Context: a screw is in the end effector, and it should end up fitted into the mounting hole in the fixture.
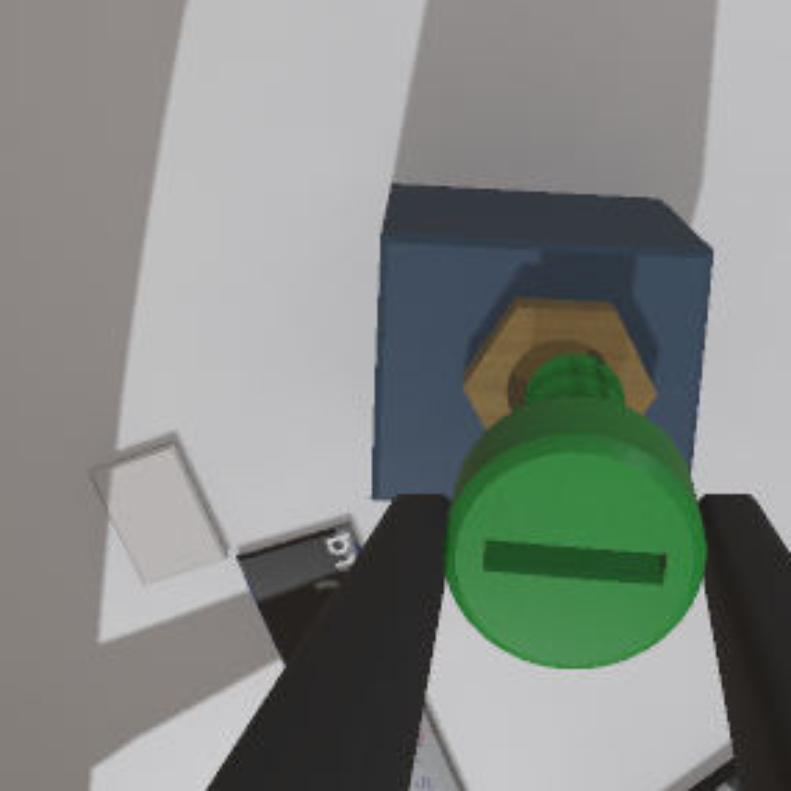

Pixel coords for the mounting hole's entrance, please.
(561,391)

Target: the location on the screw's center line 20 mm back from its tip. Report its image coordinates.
(574,459)

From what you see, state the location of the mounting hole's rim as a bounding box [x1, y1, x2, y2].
[507, 339, 614, 442]

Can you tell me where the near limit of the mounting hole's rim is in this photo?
(544,342)

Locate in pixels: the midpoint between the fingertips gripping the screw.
(574,520)

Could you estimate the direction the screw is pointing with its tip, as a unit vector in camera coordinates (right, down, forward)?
[0.00, -0.16, 0.99]

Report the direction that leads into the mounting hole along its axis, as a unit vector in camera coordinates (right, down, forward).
[-0.11, -0.16, 0.98]

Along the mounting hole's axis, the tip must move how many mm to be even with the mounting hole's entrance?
4.2 mm

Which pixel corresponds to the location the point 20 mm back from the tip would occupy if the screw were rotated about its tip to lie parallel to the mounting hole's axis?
(595,459)

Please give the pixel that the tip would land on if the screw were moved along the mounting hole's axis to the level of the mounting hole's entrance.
(570,387)

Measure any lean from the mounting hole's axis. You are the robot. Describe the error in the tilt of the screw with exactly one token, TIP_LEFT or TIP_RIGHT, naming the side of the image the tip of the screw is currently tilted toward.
TIP_RIGHT

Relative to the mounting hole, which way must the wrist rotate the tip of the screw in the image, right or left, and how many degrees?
Left, 5.9 degrees

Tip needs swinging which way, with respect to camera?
Toward the camera.
